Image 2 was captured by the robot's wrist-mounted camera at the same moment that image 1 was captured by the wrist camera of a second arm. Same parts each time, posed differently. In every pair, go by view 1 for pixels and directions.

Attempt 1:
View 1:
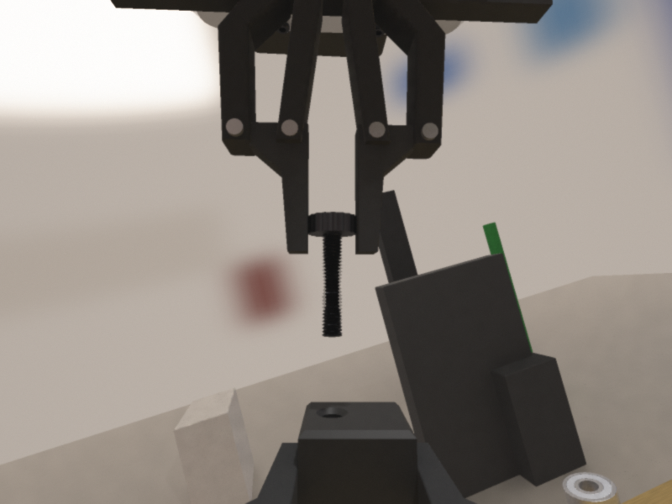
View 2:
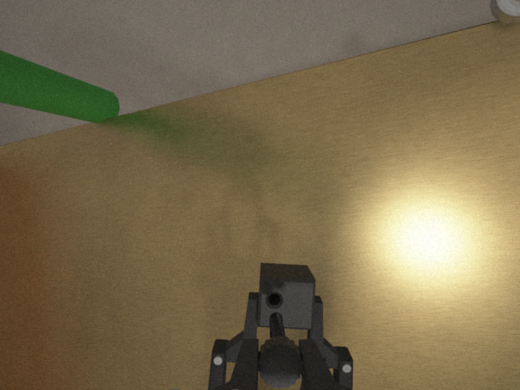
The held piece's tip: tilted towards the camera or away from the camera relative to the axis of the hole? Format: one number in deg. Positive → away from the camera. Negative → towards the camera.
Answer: 0

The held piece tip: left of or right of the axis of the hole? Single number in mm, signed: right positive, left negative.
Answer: 0
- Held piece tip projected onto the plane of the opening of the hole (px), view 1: (332, 412)

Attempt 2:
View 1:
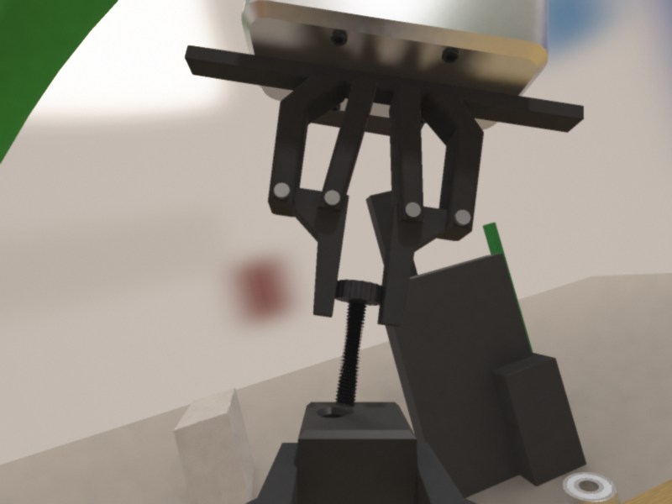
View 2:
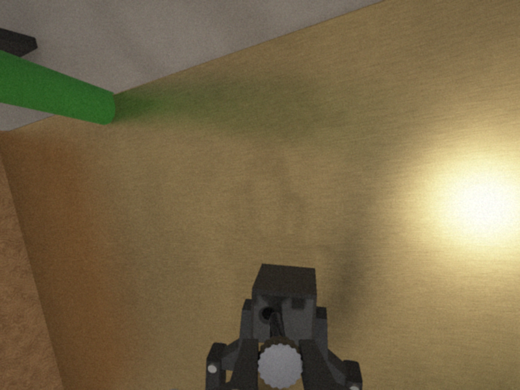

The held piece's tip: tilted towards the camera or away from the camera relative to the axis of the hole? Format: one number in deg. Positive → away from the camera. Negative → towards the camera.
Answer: -9

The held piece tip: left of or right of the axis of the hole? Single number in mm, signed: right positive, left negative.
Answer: 4
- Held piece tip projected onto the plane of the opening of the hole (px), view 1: (344, 412)

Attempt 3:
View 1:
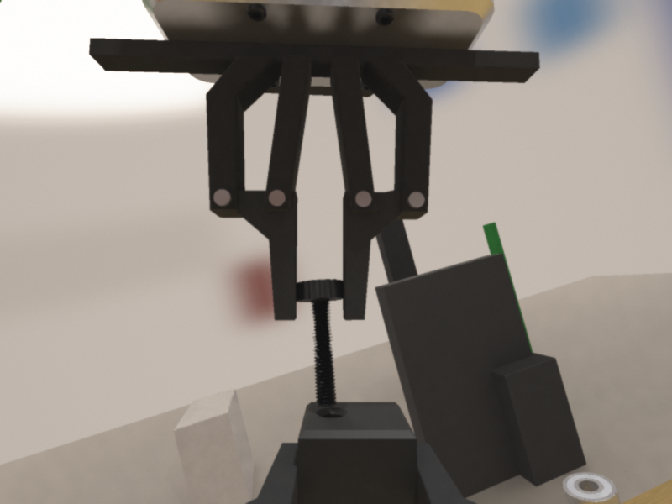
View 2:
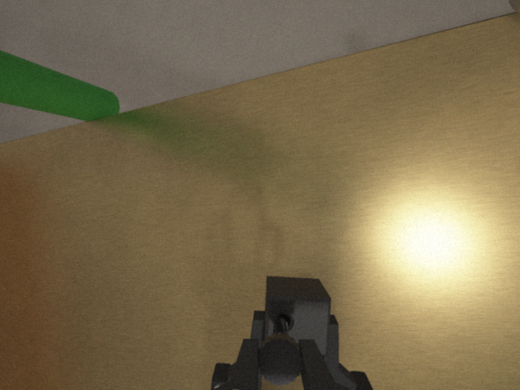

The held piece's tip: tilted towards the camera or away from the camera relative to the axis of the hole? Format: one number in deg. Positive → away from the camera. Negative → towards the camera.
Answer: -6

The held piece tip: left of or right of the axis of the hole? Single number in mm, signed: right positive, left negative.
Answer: -2
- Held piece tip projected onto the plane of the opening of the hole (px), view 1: (326, 412)

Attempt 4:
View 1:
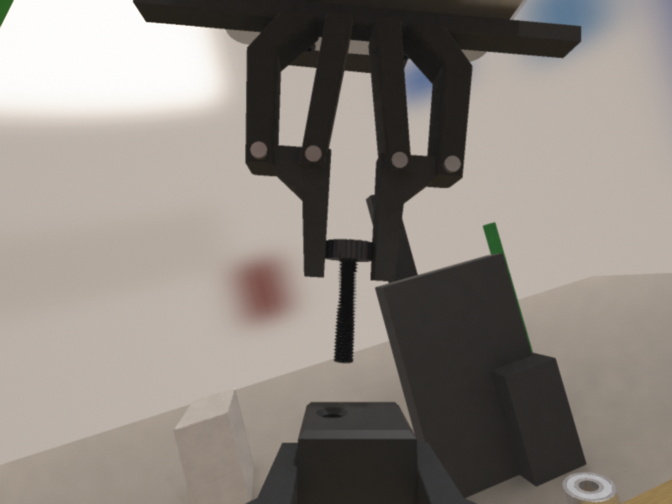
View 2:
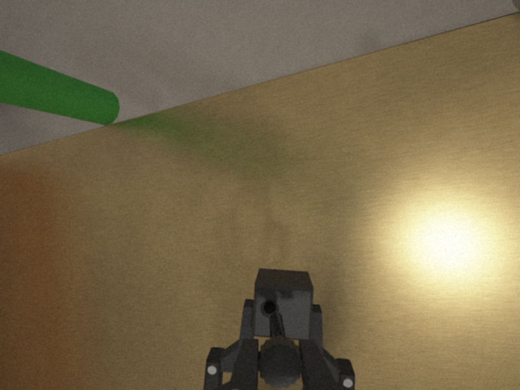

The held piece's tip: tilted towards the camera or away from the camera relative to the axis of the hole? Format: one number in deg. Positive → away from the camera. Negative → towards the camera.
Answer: 0

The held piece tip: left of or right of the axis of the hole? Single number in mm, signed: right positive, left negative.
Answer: 3
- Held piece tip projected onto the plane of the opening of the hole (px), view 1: (343, 410)
